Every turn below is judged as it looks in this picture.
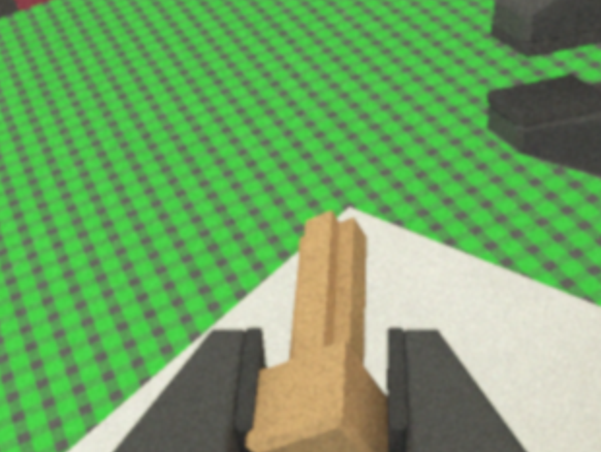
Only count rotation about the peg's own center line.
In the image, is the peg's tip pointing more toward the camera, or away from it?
away
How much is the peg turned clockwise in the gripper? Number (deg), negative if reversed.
-27
